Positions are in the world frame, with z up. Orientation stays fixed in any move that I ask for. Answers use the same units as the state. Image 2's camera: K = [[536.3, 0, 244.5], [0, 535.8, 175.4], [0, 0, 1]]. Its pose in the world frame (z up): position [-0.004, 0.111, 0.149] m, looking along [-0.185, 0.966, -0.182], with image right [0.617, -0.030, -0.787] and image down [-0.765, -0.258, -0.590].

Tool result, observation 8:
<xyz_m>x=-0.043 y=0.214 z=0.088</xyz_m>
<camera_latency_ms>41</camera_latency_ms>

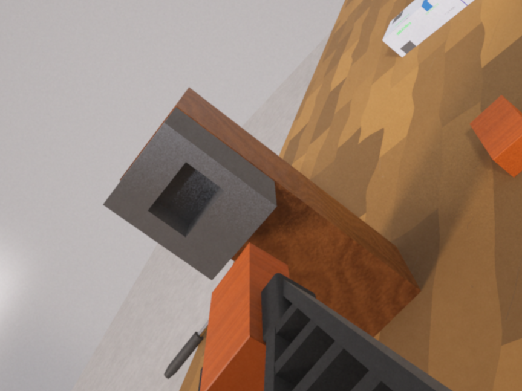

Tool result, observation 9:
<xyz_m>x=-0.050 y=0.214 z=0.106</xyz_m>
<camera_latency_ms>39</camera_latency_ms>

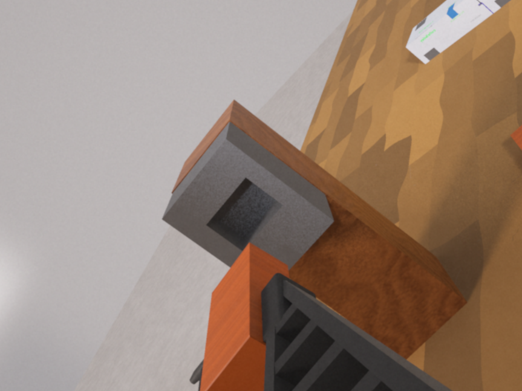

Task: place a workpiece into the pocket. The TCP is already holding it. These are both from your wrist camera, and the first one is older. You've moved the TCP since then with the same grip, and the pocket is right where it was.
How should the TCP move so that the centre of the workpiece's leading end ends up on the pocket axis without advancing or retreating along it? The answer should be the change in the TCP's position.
x=-0.001 y=0.000 z=0.002
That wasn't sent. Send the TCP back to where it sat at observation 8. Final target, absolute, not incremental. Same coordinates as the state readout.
x=-0.043 y=0.214 z=0.088
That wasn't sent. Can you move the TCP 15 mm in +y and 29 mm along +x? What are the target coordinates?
x=-0.021 y=0.229 z=0.106
